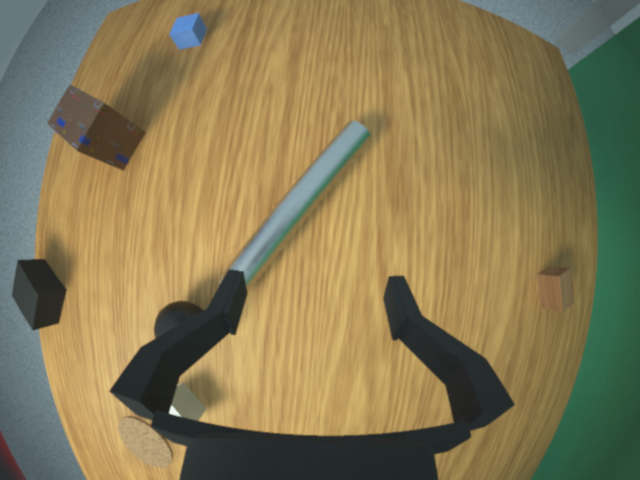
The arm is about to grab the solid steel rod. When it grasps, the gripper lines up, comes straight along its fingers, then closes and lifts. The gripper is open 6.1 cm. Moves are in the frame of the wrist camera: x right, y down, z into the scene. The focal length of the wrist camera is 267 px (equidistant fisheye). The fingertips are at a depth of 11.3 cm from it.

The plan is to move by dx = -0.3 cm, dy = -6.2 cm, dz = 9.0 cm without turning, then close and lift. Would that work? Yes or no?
No

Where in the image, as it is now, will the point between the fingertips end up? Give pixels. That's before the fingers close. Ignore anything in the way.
[313, 184]

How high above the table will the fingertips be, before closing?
3.4 cm
